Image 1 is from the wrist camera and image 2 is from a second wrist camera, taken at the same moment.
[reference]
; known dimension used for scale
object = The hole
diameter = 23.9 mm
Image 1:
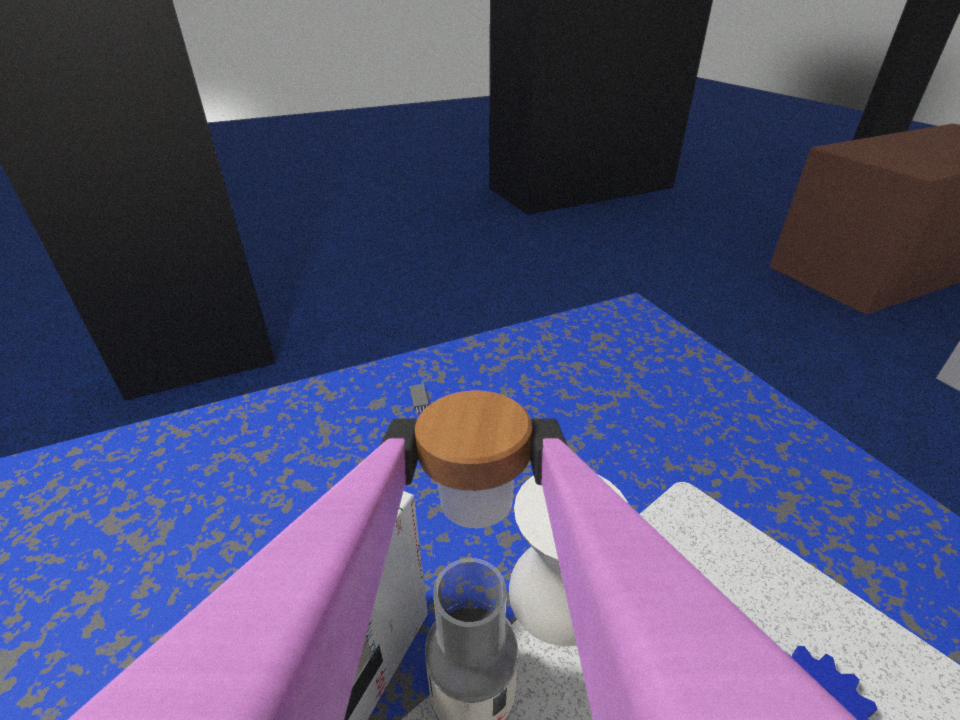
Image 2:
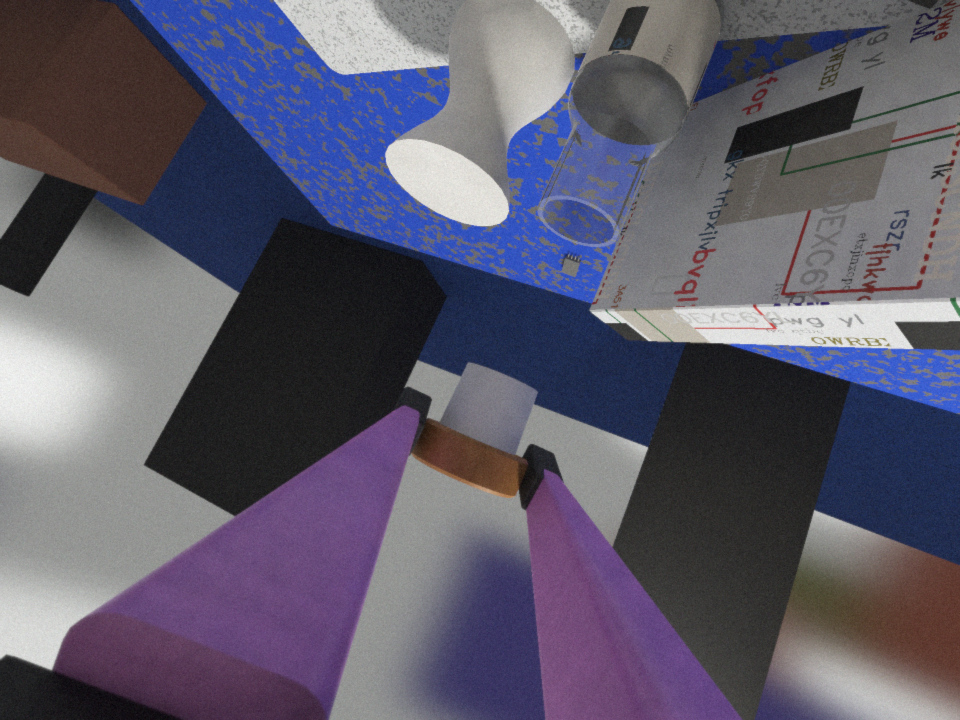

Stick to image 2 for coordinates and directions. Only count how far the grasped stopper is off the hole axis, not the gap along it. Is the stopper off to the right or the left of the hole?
It's off to the left.
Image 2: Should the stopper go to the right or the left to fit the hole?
It should go to the right.
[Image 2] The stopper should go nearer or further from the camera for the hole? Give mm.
Further, 4 mm.
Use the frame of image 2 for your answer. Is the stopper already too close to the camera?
Yes
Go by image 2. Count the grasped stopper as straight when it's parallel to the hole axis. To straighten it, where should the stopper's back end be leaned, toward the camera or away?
It should be leaned toward the camera.
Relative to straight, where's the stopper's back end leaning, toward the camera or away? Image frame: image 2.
It's leaning away from the camera.
